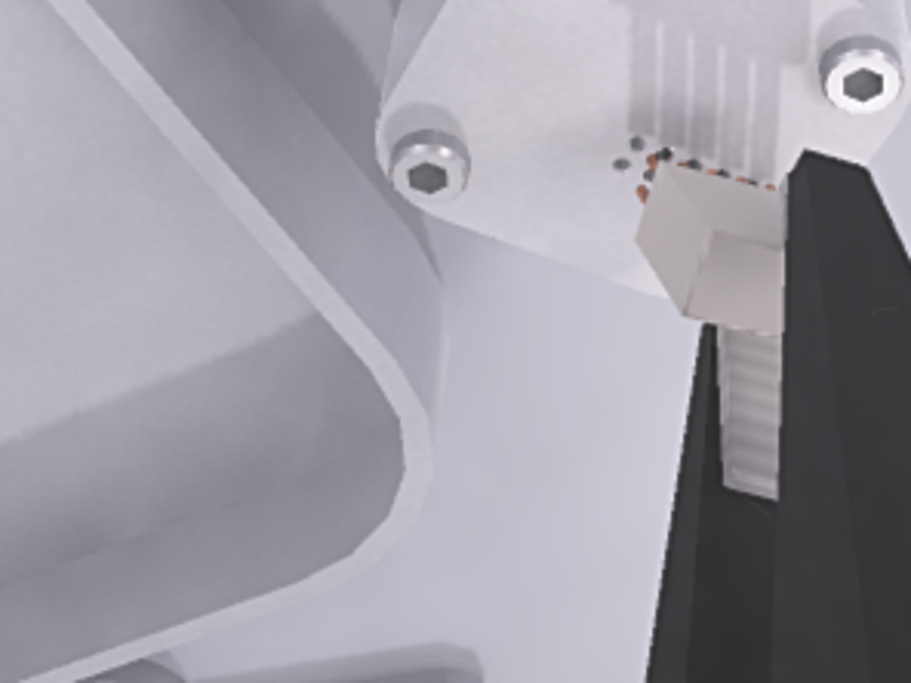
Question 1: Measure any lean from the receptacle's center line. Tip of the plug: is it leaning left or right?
Left.
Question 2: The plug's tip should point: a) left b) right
b
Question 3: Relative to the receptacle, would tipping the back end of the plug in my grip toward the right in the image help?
No
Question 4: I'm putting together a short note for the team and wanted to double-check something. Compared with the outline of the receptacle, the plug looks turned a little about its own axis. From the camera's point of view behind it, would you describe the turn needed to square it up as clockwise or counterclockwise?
Clockwise
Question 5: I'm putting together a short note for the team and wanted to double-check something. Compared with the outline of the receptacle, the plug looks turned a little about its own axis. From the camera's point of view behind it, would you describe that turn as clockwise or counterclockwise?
Counterclockwise
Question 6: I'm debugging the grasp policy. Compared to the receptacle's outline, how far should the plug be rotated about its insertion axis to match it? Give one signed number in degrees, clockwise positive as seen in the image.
6°
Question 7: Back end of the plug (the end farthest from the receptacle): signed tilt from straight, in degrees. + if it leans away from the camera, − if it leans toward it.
-26°
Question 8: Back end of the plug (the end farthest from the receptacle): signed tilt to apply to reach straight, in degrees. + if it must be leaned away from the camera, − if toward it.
26°
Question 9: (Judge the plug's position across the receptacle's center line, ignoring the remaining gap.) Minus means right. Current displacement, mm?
-1.6 mm
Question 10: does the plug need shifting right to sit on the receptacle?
no
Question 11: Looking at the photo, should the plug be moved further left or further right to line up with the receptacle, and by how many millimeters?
Further left, 1.6 mm
